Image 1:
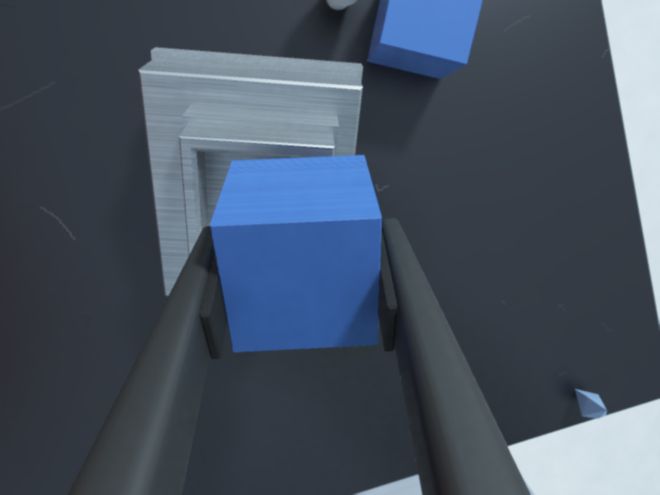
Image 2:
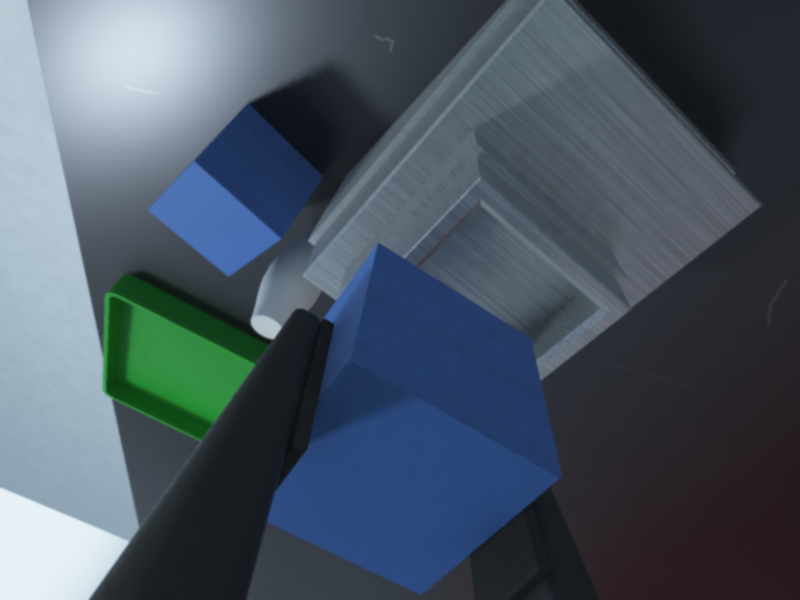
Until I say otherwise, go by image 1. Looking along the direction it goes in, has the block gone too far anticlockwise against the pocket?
Yes

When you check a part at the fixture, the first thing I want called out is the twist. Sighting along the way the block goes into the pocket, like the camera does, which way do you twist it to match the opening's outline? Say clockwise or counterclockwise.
clockwise

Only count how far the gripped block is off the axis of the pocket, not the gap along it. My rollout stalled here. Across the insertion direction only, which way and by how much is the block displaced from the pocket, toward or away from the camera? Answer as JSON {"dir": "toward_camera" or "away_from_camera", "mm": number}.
{"dir": "toward_camera", "mm": 10.5}

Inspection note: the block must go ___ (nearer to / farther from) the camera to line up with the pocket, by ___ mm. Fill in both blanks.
Farther from, 10.5 mm

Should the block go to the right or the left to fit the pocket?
It should go to the left.

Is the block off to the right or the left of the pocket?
It's off to the right.
